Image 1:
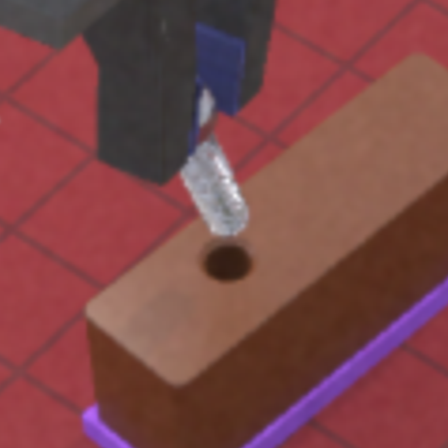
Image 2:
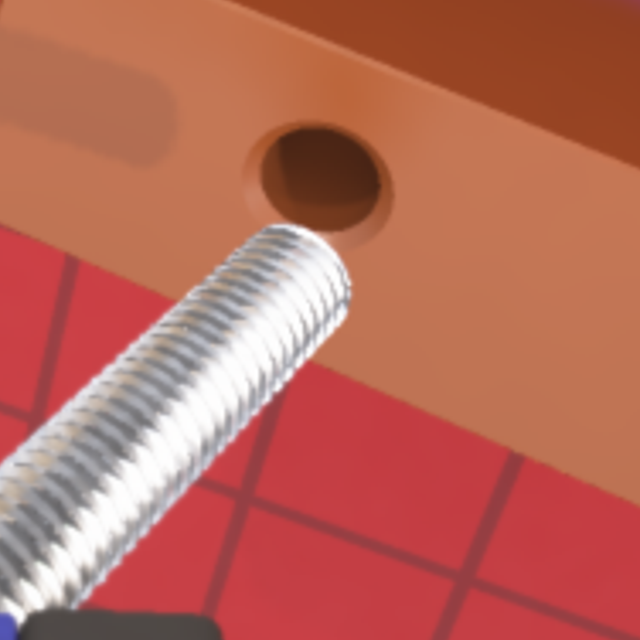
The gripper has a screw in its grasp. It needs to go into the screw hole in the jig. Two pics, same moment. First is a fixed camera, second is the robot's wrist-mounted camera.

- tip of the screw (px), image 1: (227, 217)
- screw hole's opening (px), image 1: (227, 259)
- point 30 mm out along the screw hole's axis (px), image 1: (220, 151)
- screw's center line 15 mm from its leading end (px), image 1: (210, 182)
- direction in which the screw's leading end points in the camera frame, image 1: [0.12, 0.42, 0.90]
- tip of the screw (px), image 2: (299, 275)
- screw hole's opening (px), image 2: (316, 188)
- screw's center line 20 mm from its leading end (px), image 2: (131, 442)
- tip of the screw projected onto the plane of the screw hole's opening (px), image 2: (327, 189)
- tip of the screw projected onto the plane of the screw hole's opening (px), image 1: (229, 256)
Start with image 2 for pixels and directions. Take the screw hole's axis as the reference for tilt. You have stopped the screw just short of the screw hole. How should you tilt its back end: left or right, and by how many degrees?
Right, 17°
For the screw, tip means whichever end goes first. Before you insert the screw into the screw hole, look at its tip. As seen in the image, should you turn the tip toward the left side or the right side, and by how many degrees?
The left side, 17 degrees
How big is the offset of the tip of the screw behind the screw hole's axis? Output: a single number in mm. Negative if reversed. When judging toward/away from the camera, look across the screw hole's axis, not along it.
0
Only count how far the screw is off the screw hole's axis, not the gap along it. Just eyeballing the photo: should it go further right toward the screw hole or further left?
It should go further left.
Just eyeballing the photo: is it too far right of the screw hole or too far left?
It's too far right.
